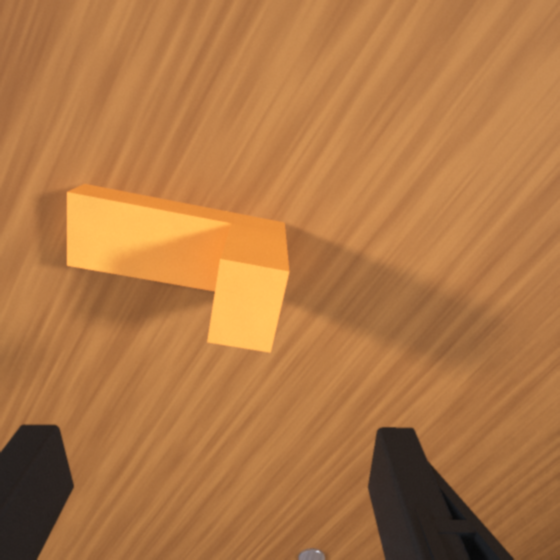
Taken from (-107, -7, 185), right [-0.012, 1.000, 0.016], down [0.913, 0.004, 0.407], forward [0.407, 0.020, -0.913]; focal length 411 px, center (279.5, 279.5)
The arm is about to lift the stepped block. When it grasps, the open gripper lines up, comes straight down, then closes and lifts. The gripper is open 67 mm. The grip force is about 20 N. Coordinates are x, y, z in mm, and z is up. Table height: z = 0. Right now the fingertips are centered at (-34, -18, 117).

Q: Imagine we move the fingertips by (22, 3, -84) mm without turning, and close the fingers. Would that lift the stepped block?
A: No
